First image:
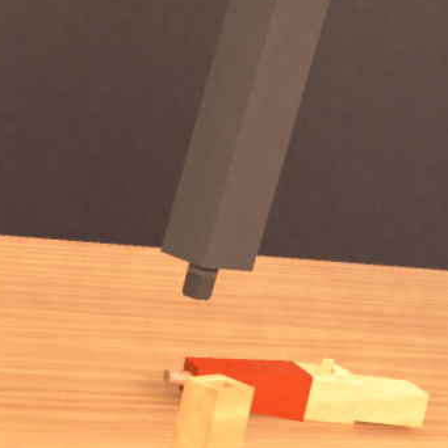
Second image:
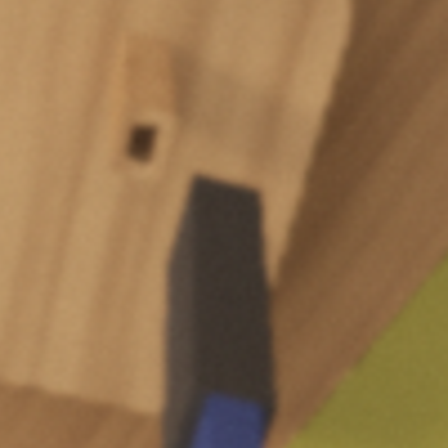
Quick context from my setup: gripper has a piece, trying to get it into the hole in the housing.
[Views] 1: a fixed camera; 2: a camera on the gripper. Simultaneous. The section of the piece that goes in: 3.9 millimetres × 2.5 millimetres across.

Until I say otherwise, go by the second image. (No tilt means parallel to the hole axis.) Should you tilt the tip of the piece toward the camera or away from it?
away
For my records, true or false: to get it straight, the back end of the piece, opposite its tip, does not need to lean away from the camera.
True
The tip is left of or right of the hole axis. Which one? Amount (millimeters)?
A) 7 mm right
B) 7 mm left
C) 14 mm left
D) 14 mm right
A
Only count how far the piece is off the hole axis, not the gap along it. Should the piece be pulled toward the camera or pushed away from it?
pulled
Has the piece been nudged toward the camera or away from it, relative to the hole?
Away from it
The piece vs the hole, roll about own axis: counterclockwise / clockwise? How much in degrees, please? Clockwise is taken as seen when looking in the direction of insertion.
Unclear from this view: probably between 10 deg clockwise and 18 deg counterclockwise. I'd look again from closer, or from another side.
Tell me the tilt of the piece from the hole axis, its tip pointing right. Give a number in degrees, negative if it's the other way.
+2
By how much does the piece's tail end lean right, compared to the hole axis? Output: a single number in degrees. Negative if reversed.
-2
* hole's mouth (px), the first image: (220, 382)
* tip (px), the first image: (196, 297)
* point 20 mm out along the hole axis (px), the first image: (253, 230)
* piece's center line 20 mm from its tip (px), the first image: (238, 148)
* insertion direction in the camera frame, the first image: [-0.15, 0.96, 0.24]
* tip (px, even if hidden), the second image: (212, 208)
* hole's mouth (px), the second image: (143, 144)
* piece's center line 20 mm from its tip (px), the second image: (214, 296)
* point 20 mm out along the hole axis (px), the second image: (145, 211)
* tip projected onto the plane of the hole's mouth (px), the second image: (209, 178)
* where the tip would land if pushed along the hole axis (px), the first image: (182, 363)
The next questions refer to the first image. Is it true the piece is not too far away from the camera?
No
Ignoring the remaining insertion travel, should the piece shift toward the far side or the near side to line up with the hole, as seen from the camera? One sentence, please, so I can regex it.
It should shift toward the near side.
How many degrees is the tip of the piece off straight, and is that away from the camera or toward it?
3°, toward the camera
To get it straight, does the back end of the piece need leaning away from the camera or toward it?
Toward the camera
